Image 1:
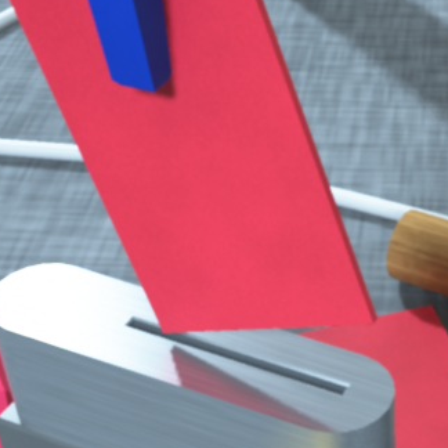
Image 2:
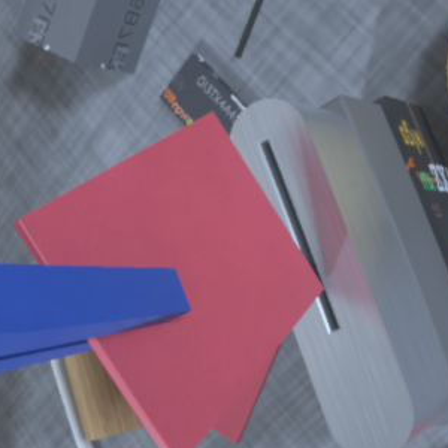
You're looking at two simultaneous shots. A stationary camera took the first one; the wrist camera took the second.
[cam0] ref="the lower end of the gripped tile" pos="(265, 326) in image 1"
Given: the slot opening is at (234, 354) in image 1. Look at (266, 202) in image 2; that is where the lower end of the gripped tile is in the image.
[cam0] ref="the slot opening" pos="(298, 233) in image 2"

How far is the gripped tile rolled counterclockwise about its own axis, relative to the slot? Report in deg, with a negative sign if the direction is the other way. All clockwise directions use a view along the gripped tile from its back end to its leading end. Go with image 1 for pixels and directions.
2
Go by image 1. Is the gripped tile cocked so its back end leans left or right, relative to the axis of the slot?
Left
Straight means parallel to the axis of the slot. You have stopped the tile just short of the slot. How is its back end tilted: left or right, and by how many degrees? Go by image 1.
Left, 15°
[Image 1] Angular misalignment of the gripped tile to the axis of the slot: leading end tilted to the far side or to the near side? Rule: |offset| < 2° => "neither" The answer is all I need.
Near side
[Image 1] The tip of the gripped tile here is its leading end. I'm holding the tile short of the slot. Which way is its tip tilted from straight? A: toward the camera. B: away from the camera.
A
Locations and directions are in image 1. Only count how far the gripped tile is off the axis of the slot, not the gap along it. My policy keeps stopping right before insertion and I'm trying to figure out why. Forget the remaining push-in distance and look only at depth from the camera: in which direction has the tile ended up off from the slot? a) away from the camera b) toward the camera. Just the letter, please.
b
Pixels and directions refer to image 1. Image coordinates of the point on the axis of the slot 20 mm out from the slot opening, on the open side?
(225, 280)
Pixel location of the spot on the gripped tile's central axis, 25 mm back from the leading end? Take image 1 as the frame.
(221, 220)
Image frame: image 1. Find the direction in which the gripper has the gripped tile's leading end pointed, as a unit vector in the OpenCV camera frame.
[0.29, 0.84, 0.46]
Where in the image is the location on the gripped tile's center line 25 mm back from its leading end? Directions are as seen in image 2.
(224, 238)
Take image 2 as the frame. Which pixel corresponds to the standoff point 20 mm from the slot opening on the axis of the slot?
(260, 236)
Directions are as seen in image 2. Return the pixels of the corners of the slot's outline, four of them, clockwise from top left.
(258, 143), (266, 138), (338, 328), (329, 331)
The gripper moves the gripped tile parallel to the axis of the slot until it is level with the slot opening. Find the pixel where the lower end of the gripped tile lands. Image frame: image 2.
(287, 202)
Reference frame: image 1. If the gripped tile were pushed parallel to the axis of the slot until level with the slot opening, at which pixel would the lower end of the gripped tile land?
(269, 365)
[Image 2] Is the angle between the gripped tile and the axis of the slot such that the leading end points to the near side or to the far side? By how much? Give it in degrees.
5° to the far side
